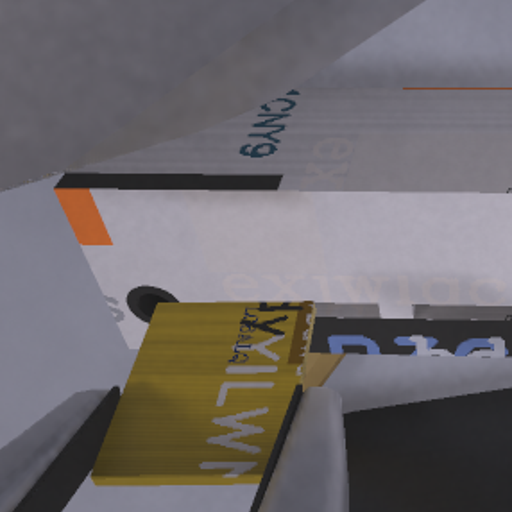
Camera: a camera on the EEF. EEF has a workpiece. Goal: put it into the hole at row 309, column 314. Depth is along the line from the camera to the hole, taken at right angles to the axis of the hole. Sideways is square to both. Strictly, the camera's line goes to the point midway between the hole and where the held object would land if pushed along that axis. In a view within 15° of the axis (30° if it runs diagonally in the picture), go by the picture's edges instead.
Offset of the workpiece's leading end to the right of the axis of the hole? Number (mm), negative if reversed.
-12.6

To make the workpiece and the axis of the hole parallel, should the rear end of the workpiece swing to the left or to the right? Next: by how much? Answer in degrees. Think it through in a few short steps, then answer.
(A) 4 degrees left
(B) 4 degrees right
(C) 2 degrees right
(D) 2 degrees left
Leading end at [237, 305]
30 mm back along its center line: [192, 468]
If it were straight, that would be at [175, 468]
The difference has a component of 15.9 px to the right
At about 8.16 px/mm, that's 15.9 / 8.16 = 1.9 mm
Its rear end leans asin(1.9 / 30) = 4° that way, so its leading end points to the left
Answer: A

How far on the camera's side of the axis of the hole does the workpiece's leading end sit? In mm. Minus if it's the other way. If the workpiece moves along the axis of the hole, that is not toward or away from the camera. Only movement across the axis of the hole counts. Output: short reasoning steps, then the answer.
Leading end at [237, 305], hole at [314, 309]
Gap along the axis ≈ 23.9 mm
Pushed straight in, it lands at [273, 212]
Its miss has a component of 79.6 px nearer to the camera
Scale that way ≈ 3.9 px/mm
Offset = 79.6 / 3.9 = 20.4 mm
Answer: 20.4

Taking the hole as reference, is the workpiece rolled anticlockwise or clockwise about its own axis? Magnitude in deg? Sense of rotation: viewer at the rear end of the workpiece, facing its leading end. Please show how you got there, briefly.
Across its leading end, its midline runs from [159, 306] to [315, 305]
Matched to the hole, that would run from [160, 308] to [314, 303]
So it's rolled about 2° clockwise
Answer: Clockwise, 2 degrees

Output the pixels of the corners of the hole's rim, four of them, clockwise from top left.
[248, 301], [378, 303], [380, 318], [252, 315]

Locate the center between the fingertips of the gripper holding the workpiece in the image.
[210, 402]

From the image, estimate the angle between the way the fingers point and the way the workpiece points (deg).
20 degrees
